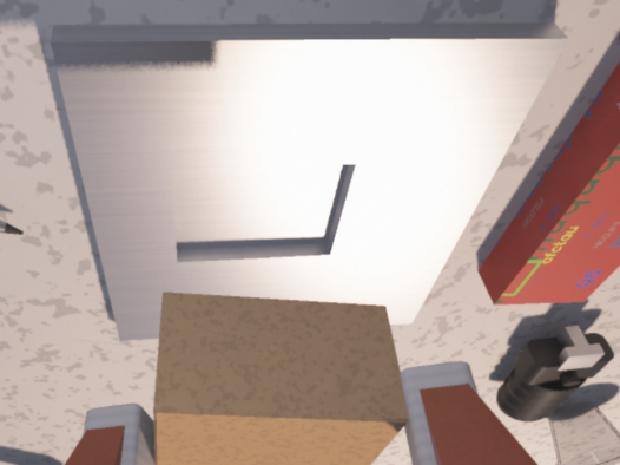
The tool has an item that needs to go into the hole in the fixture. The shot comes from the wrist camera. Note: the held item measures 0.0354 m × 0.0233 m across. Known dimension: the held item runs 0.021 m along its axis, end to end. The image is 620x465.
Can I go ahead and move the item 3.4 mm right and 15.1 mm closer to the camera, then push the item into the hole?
No. That move goes the wrong way. Tilt the item's tail end 5° right, pivoting on its leading end. Roll it 4° counterclockwise, as seen from its tail end. Shift the item 3.4 mm right and 15.1 mm farther from the camera. Then push it straight in.

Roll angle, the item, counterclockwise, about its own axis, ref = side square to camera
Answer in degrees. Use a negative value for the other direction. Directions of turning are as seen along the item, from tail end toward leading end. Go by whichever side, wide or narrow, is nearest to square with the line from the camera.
-11

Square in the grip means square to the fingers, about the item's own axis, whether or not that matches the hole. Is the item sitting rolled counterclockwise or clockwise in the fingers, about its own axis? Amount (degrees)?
Clockwise, 20°

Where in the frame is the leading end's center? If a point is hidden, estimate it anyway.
(264, 339)

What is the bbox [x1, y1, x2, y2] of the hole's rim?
[171, 163, 356, 262]

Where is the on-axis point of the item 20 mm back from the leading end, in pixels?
(270, 445)

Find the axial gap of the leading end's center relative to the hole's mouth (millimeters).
45.7 mm

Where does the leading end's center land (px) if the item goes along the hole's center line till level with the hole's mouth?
(236, 170)

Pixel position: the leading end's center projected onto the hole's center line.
(290, 377)

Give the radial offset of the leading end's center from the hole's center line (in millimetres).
15.5 mm
